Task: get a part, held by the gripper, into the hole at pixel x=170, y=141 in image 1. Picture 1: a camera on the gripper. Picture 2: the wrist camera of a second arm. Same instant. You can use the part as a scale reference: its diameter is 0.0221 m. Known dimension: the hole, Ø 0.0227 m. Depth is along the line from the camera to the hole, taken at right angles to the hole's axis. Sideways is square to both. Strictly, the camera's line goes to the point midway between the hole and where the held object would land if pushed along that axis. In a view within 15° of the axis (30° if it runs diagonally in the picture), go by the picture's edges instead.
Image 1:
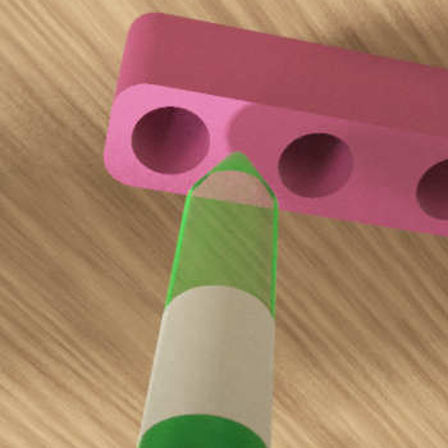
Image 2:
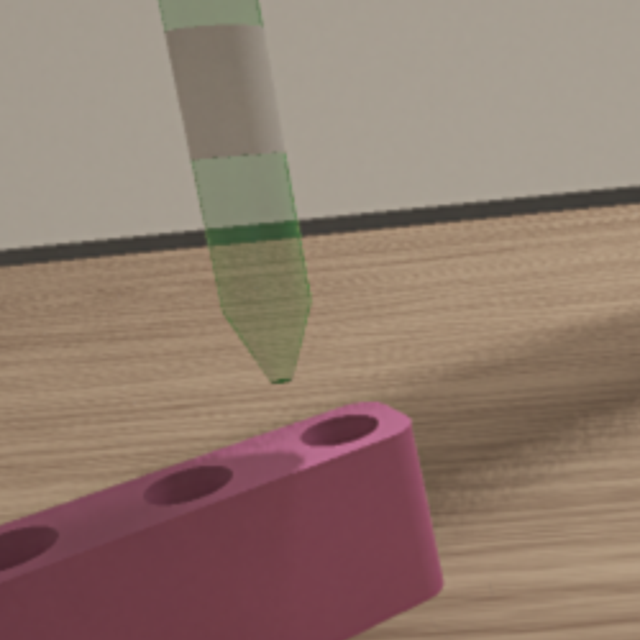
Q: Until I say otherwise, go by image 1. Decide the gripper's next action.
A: Swing the part's rear end 6 degrees to the right and 3 degrees toward the viewer, pivoting on its leading end. Shift the part 18.0 mm to the left and 7.5 mm away from the viewer. Then guide it straight in.
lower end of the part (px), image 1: (237, 160)
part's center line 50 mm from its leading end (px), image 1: (221, 301)
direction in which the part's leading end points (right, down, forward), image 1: [0.04, -0.50, 0.87]
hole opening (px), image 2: (339, 430)
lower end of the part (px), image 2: (281, 381)
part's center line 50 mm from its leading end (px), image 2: (244, 185)
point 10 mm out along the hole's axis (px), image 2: (332, 398)
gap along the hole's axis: 23.1 mm
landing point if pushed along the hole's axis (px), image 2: (302, 460)
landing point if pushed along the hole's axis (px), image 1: (233, 117)
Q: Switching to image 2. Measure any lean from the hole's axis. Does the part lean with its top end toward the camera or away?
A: away
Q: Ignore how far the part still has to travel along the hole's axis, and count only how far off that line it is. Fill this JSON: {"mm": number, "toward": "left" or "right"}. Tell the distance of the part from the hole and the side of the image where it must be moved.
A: {"mm": 11.7, "toward": "right"}
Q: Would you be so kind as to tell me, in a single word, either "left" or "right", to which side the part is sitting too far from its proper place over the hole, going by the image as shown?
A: left
